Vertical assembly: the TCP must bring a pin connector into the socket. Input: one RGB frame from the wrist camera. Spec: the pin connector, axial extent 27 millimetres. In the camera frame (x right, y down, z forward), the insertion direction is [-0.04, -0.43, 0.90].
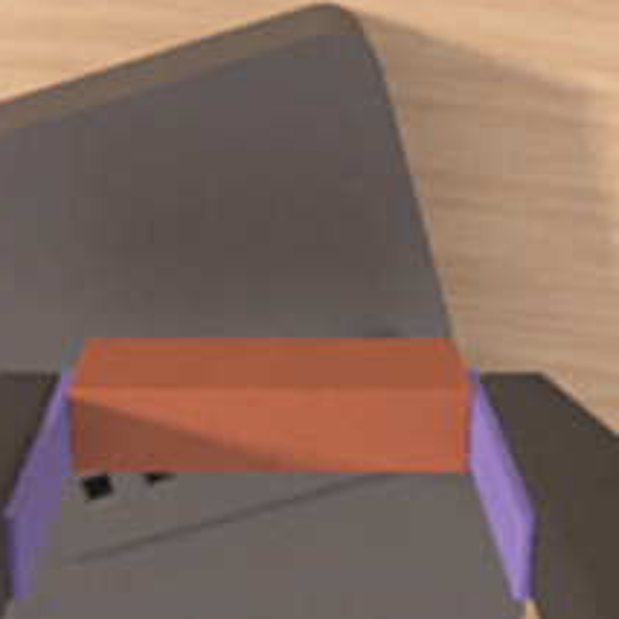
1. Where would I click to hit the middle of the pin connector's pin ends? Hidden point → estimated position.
(270, 347)
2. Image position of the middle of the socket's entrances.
(218, 456)
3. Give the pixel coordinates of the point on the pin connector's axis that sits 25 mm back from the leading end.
(270, 424)
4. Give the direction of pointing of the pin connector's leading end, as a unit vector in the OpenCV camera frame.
[0.00, -0.33, 0.94]
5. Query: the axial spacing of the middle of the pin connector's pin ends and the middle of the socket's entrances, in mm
3.1 mm
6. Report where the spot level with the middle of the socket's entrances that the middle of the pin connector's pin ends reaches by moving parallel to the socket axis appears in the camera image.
(269, 337)
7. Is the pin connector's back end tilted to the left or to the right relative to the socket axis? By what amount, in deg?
Left, 2°
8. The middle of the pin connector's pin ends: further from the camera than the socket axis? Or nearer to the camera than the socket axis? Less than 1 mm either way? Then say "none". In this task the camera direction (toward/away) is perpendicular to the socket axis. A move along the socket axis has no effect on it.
Nearer
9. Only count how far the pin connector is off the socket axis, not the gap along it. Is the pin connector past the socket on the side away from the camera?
No
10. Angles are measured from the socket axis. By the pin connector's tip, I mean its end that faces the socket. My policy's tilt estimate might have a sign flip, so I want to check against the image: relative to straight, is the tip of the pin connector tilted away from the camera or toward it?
The tip is tilted away from the camera.
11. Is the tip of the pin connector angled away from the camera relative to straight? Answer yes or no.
yes
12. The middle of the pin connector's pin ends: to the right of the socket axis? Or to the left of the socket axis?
Right
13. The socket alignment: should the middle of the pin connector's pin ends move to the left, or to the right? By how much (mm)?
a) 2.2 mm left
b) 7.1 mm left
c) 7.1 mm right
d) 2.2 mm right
b
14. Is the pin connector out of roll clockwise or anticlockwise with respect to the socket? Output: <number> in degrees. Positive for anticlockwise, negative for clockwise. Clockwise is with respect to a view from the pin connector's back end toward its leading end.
-17
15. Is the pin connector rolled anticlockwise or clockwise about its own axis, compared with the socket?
Clockwise
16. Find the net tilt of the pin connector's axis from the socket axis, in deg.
7°
